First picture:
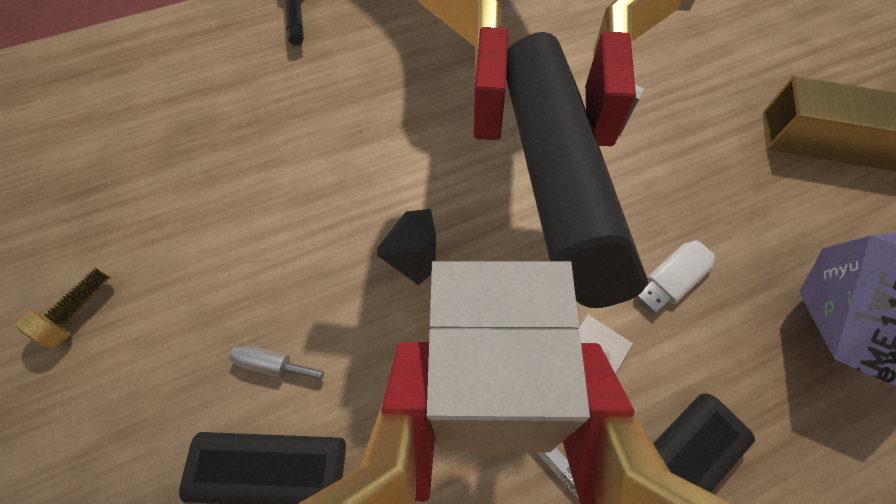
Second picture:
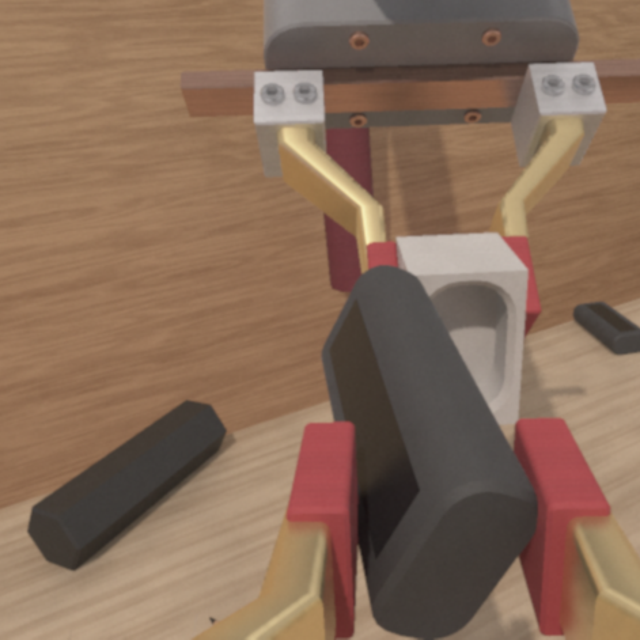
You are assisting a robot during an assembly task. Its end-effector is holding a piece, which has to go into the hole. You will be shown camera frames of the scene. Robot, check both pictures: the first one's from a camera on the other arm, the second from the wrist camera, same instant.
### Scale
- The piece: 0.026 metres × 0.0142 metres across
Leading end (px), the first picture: (602,279)
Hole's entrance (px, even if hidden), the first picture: (495,303)
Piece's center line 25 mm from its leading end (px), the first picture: (572,179)
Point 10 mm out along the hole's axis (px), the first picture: (493,259)
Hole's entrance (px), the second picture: (466,353)
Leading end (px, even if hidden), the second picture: (371,323)
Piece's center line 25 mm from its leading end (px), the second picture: (397,397)
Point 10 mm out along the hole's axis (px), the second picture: (476,377)
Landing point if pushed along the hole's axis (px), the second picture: (371,320)
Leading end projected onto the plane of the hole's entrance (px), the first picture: (603,284)
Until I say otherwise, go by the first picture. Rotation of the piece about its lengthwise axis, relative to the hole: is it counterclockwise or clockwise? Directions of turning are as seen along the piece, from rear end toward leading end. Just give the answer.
Clockwise
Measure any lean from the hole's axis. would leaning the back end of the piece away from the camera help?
no
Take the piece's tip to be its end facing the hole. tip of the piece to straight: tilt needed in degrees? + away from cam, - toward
+4°
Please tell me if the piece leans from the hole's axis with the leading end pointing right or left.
Right
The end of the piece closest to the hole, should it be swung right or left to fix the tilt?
It should be swung left.
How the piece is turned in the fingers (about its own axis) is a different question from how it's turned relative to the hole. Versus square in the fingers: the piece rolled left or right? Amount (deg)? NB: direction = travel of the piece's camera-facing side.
28° left
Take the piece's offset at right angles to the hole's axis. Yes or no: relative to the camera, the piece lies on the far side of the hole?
No
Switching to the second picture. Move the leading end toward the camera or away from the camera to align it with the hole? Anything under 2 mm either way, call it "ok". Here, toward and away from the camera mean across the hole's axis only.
Away
